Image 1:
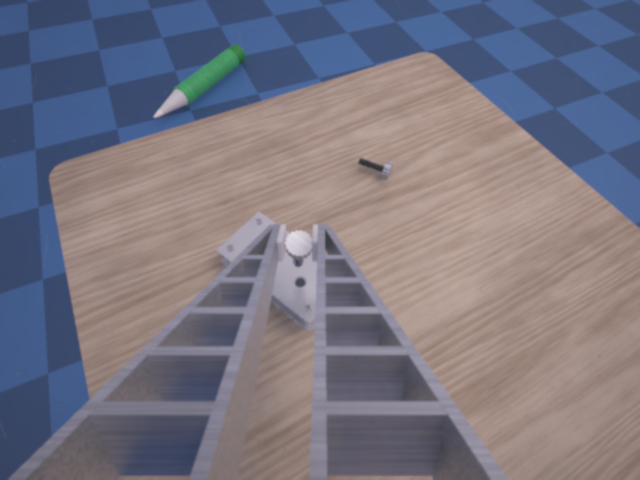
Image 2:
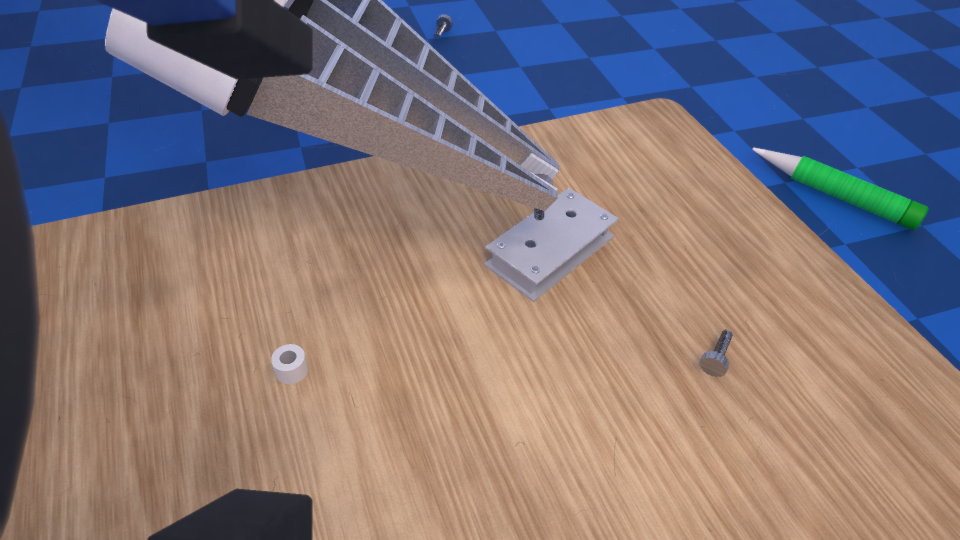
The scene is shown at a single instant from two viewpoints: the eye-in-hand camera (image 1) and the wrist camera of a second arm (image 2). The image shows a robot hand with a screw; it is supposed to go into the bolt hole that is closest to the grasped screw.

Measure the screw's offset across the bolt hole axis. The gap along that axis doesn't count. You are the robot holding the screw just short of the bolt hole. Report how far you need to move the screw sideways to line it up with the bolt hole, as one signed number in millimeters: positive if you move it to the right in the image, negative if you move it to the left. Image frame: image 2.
-2.3 mm
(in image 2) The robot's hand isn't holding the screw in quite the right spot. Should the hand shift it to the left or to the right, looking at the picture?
It should shift it to the left.
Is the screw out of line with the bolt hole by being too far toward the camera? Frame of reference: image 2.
No
